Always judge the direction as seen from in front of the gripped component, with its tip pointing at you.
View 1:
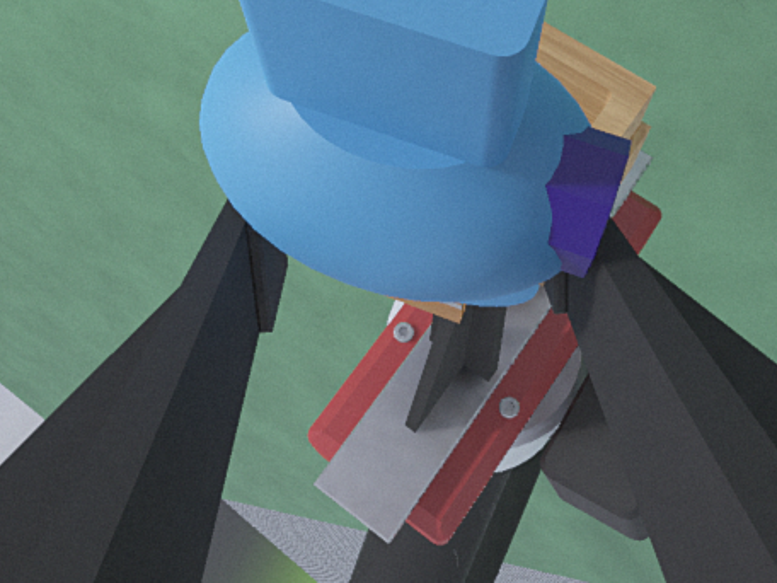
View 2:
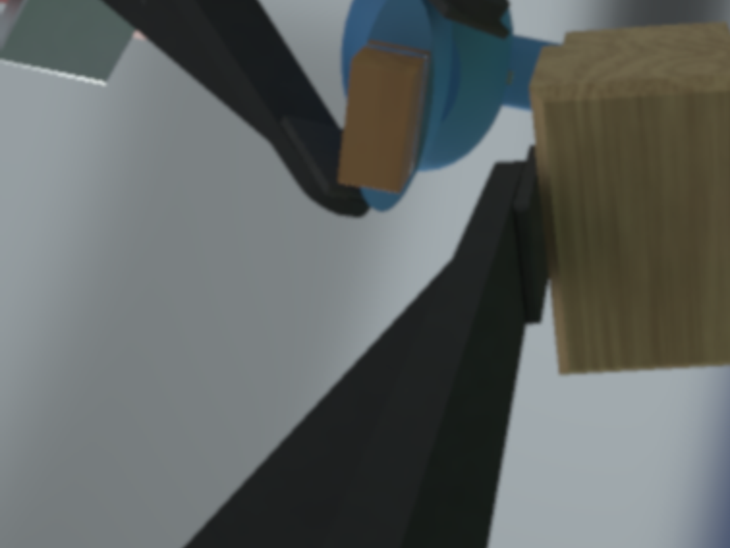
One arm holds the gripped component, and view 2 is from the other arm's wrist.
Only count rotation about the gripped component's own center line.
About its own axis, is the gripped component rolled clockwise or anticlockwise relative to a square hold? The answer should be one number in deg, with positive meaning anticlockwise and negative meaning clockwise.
+25
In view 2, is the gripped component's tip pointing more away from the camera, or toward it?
toward
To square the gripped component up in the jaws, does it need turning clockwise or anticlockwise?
clockwise
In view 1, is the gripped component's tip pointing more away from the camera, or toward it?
away
